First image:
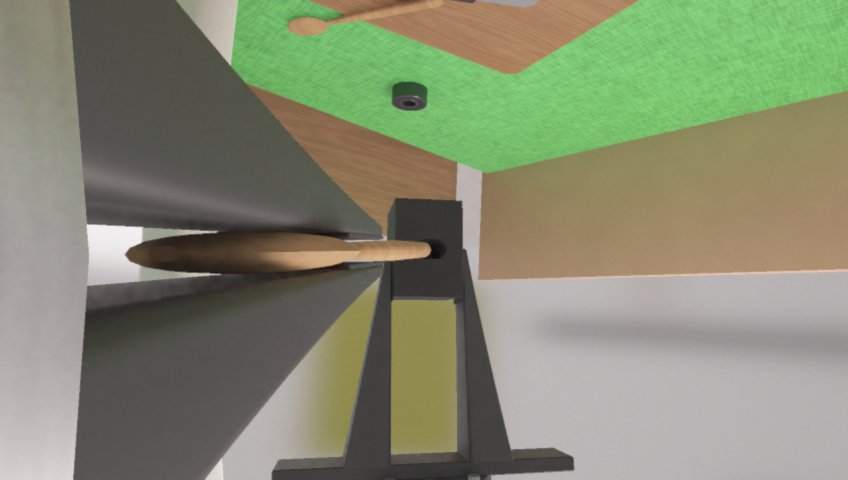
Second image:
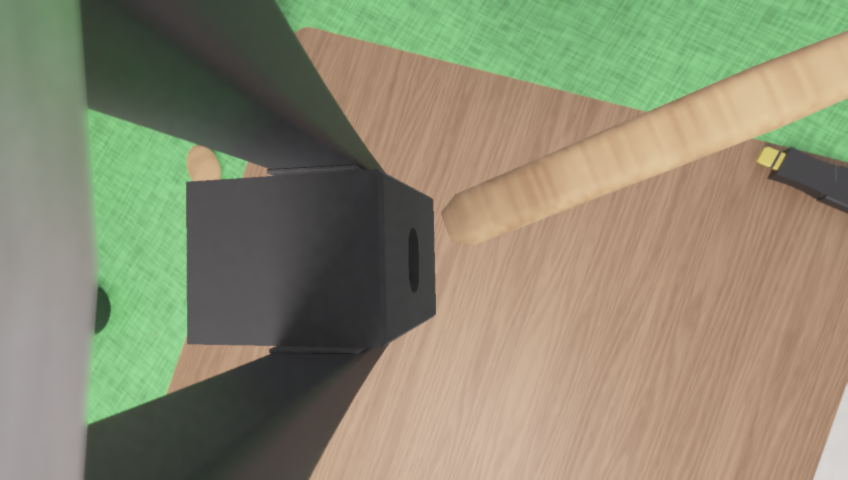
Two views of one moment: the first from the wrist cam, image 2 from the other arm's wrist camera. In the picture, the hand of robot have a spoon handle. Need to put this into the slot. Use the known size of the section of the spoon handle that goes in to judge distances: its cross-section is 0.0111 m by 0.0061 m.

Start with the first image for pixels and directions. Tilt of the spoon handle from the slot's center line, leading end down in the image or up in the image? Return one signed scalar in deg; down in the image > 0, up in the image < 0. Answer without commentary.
-8
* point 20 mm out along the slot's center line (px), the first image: (440, 241)
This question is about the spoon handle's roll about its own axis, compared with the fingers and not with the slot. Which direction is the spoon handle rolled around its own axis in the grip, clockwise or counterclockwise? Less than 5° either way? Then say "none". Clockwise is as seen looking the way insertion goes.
none
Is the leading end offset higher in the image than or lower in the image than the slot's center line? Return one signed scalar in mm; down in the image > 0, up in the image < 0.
1.7
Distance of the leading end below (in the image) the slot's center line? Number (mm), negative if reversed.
1.7
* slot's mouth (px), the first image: (431, 248)
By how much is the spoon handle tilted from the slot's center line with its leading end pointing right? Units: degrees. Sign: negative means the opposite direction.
19
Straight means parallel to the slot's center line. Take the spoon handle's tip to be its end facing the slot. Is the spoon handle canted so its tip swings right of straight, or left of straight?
Right
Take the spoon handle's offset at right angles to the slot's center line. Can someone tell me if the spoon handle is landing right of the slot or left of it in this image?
It's landing left of it.
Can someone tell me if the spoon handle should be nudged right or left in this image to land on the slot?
It should be nudged right.
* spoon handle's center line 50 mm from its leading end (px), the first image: (392, 250)
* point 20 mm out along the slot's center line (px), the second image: (510, 258)
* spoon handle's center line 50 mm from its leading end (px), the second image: (709, 120)
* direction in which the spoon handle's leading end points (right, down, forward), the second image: [-0.87, 0.35, 0.34]
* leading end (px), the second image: (448, 226)
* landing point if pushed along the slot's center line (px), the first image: (416, 252)
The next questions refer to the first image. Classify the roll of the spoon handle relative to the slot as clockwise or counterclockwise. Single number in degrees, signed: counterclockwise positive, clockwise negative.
1
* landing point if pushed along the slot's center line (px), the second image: (411, 227)
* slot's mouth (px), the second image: (413, 260)
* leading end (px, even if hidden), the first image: (418, 249)
